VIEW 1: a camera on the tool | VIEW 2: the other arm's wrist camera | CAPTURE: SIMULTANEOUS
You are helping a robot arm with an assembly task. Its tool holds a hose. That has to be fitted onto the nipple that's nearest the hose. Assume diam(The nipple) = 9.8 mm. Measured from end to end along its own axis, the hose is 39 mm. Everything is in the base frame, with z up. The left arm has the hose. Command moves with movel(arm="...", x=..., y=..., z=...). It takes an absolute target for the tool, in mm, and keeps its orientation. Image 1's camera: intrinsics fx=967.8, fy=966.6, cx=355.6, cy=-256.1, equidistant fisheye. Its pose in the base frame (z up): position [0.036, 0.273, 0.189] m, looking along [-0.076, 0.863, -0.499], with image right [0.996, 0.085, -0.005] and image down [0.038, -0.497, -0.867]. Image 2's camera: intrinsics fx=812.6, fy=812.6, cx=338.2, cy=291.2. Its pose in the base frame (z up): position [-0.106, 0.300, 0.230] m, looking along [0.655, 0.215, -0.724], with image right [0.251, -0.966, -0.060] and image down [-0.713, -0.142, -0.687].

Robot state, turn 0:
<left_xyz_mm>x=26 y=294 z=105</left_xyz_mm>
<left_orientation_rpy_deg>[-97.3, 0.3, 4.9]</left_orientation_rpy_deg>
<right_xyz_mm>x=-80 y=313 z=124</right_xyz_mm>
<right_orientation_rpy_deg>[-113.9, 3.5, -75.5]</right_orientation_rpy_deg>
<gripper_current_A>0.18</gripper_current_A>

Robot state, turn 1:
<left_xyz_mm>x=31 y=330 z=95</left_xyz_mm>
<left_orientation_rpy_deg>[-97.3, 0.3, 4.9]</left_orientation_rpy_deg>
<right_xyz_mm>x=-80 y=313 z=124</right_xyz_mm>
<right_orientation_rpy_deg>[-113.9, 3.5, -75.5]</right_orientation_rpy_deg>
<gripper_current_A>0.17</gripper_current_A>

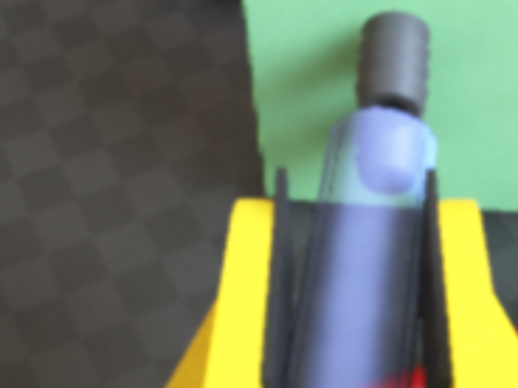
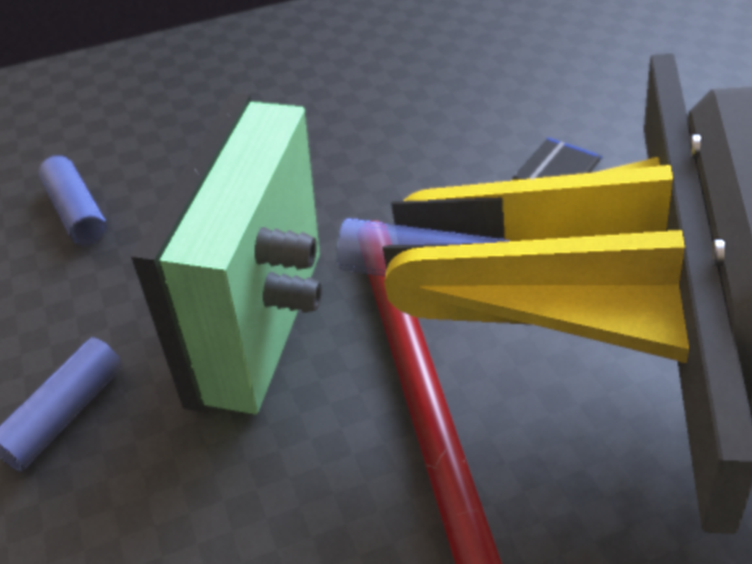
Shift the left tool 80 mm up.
movel(arm="left", x=31, y=330, z=175)
